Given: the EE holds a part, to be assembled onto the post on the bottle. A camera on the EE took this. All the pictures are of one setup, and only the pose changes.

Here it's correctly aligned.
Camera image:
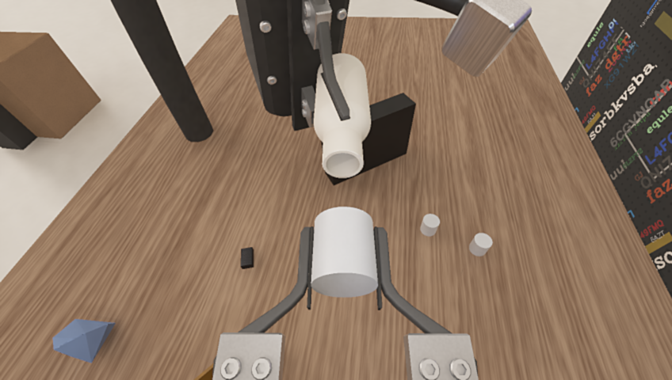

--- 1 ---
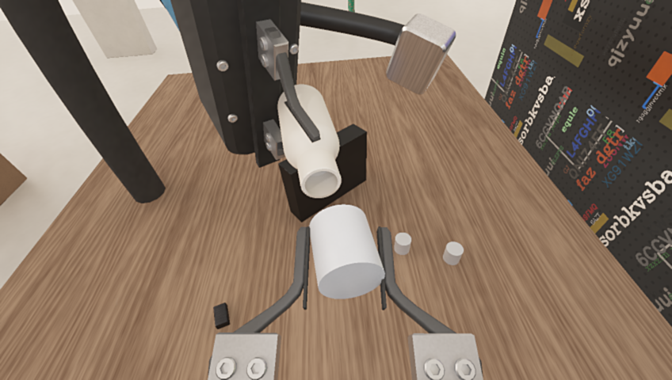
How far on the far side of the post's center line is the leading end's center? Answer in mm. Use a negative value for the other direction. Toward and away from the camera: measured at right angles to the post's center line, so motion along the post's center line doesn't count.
-2
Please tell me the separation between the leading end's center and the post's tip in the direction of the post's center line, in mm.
24 mm

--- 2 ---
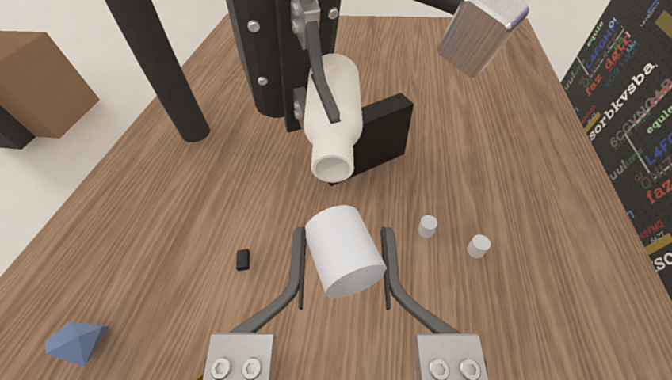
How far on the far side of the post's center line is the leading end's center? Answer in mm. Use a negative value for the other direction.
+2
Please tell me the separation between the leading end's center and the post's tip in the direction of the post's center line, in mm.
24 mm

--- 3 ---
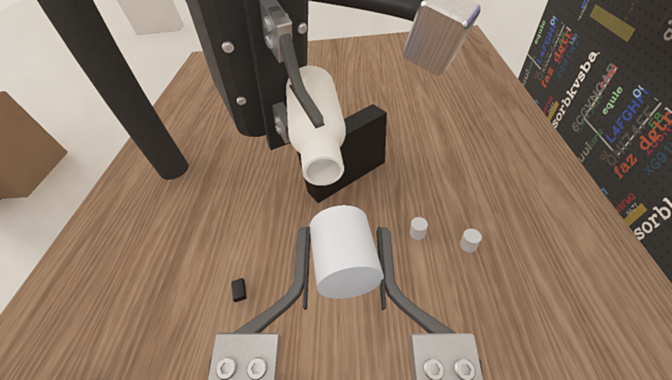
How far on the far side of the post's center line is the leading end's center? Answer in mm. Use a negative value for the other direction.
+2
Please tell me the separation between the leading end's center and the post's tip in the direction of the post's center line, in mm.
25 mm
